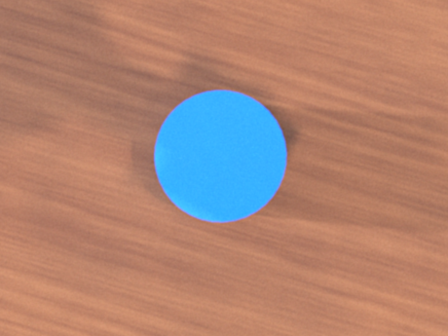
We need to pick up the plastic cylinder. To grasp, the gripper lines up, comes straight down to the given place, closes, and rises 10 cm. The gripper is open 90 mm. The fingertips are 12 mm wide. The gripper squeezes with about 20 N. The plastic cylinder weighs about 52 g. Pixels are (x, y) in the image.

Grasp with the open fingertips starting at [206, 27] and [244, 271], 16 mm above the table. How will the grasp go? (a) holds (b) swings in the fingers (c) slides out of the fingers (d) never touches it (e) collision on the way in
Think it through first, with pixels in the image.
Way in: clear.
The fingers overlap it by 24 mm from their tips.
Width at the pads: 42 mm
Once gripped, the pads press on it head-on.
Weight: about 52 g
Center of mass: [223, 156], 1 mm horizontally from the middle of where it's gripped
The pads can hold that.
Answer: a
